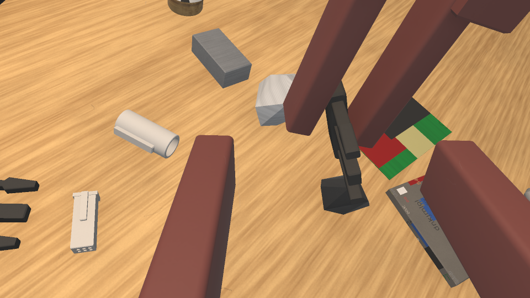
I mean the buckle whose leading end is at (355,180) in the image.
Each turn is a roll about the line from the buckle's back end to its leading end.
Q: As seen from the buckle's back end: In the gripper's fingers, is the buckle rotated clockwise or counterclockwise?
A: clockwise
